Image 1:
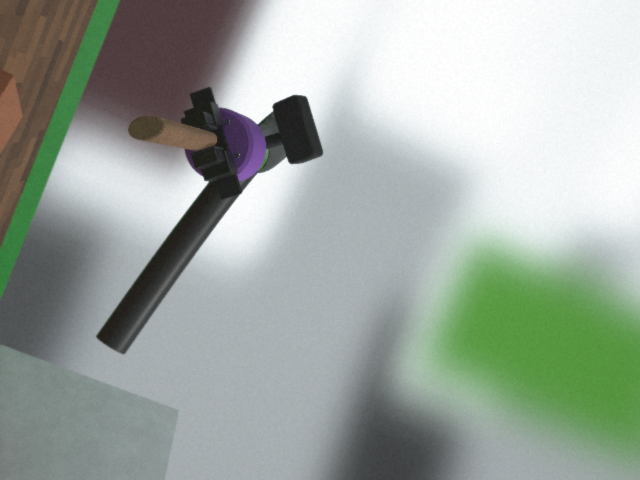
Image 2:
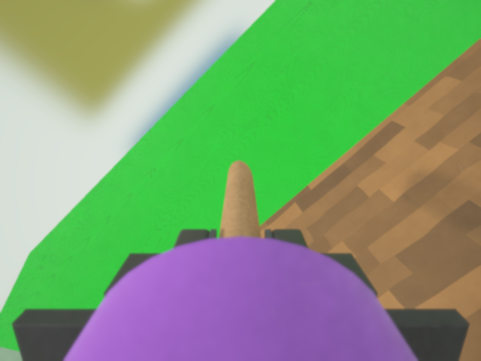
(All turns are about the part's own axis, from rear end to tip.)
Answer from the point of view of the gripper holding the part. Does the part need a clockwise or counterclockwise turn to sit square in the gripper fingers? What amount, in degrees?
clockwise, 8.3°
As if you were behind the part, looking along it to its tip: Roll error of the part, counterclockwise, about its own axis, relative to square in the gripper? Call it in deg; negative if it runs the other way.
8.3
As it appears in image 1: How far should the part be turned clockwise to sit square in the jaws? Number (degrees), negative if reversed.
-8.3
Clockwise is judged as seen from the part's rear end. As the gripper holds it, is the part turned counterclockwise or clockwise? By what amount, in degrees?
counterclockwise, 8.3°
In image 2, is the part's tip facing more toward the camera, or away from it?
away
